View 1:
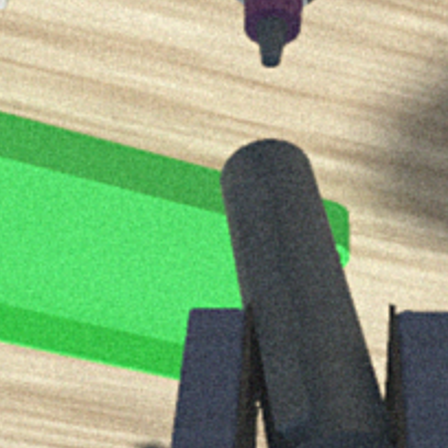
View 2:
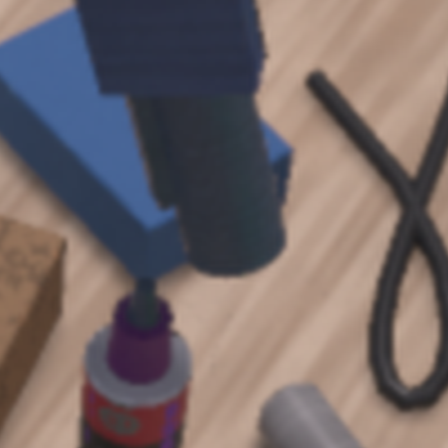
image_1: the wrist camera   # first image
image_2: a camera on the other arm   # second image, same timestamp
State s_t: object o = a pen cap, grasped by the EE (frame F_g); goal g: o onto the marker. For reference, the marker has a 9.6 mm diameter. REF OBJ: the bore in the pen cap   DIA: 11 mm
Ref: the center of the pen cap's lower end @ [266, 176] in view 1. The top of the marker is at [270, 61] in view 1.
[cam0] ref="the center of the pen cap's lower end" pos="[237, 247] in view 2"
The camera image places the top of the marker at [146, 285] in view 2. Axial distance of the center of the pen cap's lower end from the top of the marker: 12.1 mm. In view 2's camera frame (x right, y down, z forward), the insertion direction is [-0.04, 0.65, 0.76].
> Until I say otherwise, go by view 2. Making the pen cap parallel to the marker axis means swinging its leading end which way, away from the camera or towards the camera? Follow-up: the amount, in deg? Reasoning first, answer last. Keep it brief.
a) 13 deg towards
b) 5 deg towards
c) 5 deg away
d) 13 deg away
If it were straight, the pen cap would be seen about 40° from end-on
It's seen about 53° from end-on
Its back end leans 53 - 40 = 13° away from the camera, so its leading end points towards the camera
Answer: d

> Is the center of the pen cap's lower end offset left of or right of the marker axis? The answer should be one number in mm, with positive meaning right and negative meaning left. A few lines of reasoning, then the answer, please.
Leading end at [237, 247], marker at [146, 285]
Gap along the axis ≈ 12.1 mm
Pushed straight on, it lands at [228, 302]
Its miss has a component of 84.1 px right
Scale that way ≈ 7.25 px/mm
Offset = 84.1 / 7.25 = 11.6 mm
Answer: 11.6

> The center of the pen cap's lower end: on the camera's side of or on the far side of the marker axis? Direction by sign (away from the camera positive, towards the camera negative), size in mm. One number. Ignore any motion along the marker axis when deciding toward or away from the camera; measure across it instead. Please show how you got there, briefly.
View 2: leading end at [237, 247], marker at [146, 285]
View 1: leading end at [266, 176], marker at [270, 61]
Let g be the gap along the axis, d the offset away from view 2's camera, and s the offset to the right in view 2
s ≈ 11.6 mm
In view 2 it looks 6.3 mm out along the axis: 0.62 g + 0.79 d - 0.02 s = 6.3
In view 1 it looks 16.8 mm out along the axis: 0.74 g - 0.07 d + 0.67 s = 16.8
Solving: g = 12.1 mm, d = -1.2 mm
Answer: -1.2

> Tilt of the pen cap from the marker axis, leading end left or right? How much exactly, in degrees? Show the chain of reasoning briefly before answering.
Leading end at [237, 247]
20 mm back along its center line: [207, 126]
If it were straight, that would be at [252, 147]
The difference has a component of 47.0 px left
At about 7.86 px/mm, that's 47.0 / 7.86 = 6.0 mm
Its back end leans asin(6.0 / 20) = 17° that way, so its leading end points right
Answer: Right, 17 deg
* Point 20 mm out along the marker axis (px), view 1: [265, 173]
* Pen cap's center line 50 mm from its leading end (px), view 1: [330, 443]
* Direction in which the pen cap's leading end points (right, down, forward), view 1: [-0.12, -0.53, 0.84]
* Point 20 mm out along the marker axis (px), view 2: [155, 191]
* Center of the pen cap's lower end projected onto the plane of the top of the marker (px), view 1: [269, 112]

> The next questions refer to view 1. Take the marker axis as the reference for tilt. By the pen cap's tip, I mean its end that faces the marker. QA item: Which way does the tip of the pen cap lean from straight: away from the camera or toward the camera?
The tip leans 19° away from the camera.
